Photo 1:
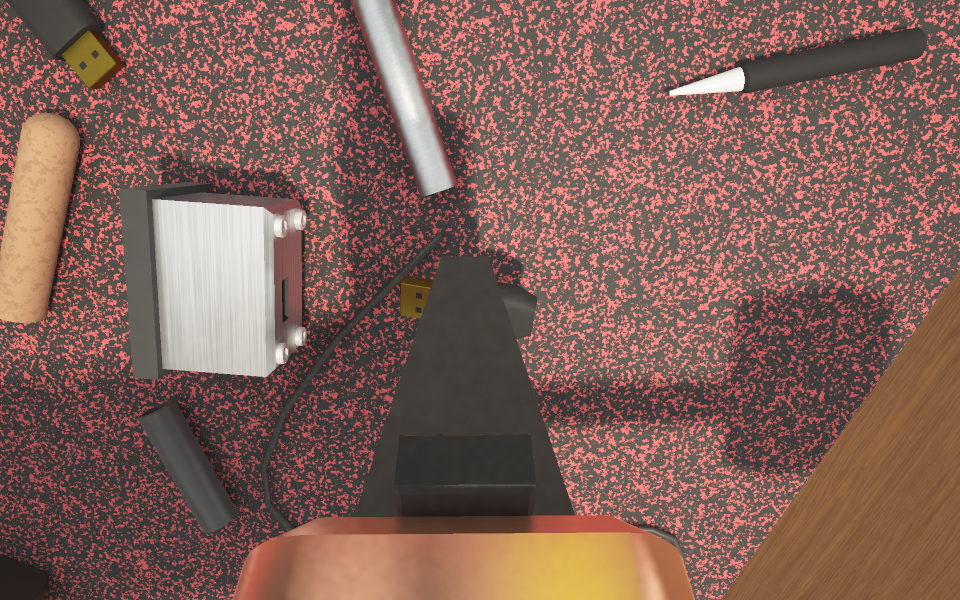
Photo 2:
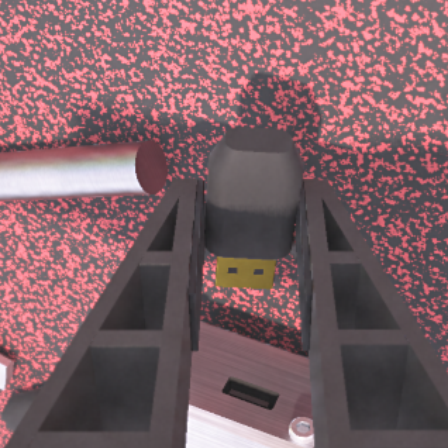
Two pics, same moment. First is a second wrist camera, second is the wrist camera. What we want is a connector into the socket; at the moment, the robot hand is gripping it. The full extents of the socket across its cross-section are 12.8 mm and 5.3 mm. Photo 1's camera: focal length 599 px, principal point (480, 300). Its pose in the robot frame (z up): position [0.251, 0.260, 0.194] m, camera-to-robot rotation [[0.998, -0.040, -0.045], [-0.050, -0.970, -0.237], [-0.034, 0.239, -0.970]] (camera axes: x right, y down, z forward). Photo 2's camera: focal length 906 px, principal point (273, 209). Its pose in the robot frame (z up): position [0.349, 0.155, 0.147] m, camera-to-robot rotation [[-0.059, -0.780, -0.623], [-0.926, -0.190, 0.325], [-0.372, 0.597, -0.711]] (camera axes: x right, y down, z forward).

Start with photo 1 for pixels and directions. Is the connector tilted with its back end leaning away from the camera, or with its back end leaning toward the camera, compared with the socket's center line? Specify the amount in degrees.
toward, 3°
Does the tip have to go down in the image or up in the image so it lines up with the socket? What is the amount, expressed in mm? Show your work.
Tip at (401, 295), socket at (285, 299)
Gap along the axis ≈ 34.1 mm
Pushed straight in, it lands at (287, 286)
Its miss has a component of 13.1 px up in the image
Scale that way ≈ 3.38 px/mm
Offset = 13.1 / 3.38 = 3.9 mm
=> down, 3.9 mm
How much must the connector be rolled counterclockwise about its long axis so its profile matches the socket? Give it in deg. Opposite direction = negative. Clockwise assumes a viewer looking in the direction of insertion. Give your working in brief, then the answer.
Across its tip, its midline runs from (401, 311) to (401, 278)
Matched to the socket, that would run from (399, 314) to (403, 275)
So it's rolled about 23° counterclockwise
=> -23
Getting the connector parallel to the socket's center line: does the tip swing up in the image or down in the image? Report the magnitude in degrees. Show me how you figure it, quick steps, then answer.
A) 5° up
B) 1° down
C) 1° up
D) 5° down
Tip at (401, 295)
30 mm back along its center line: (501, 311)
If it were straight, that would be at (502, 303)
The difference has a component of 8.5 px down in the image
At about 3.4 px/mm, that's 8.5 / 3.4 = 2.5 mm
Its back end leans asin(2.5 / 30) = 5° that way, so its tip points up in the image
=> D
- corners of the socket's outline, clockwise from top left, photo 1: (282, 280), (288, 276), (288, 318), (282, 323)
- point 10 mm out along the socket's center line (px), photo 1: (319, 302)
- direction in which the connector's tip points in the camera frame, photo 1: [-0.99, -0.16, 0.06]
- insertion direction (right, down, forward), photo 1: [-1.00, -0.08, 0.02]
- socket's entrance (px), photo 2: (250, 393)
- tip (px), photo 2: (243, 280)
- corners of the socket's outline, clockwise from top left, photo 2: (230, 375), (280, 393), (271, 410), (220, 392)
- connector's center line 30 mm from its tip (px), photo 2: (254, 177)
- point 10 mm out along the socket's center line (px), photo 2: (252, 365)
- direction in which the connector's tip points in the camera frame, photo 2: [-0.09, 0.69, 0.72]
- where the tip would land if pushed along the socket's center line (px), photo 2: (239, 382)
